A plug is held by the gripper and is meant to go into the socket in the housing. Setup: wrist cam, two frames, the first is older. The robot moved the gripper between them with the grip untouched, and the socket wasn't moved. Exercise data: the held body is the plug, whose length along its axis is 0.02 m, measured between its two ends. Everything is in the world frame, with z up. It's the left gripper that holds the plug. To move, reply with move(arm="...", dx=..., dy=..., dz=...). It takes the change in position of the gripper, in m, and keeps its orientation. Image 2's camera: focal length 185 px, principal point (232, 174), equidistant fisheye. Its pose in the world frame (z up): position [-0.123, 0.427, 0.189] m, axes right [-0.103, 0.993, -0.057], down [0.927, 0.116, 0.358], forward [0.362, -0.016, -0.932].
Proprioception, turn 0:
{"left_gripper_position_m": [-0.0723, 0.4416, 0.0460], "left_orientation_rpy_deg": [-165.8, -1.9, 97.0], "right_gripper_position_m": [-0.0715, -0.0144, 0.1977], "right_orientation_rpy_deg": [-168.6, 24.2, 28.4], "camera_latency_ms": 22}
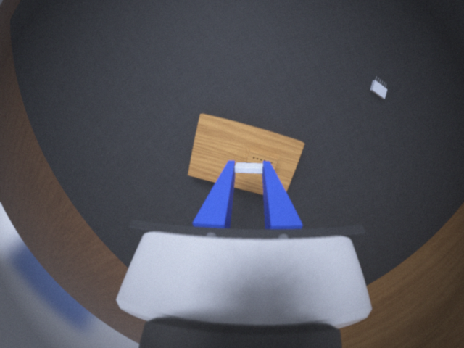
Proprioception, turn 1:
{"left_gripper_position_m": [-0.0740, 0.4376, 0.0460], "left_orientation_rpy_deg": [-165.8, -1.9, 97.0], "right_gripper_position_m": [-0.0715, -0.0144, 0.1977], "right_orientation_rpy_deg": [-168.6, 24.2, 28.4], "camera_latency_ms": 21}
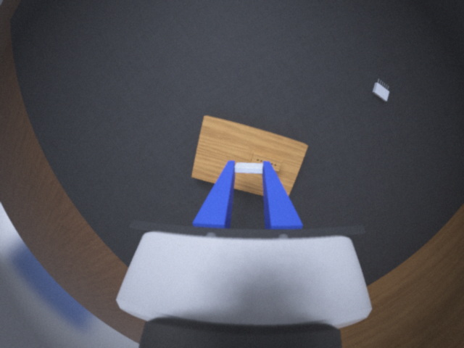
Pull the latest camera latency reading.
21 ms

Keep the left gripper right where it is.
move(arm="left", dx=0.0000, dy=0.0000, dz=0.0000)

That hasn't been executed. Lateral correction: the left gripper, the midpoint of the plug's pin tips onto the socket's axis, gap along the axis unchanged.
move(arm="left", dx=0.0003, dy=0.0158, dz=0.0000)
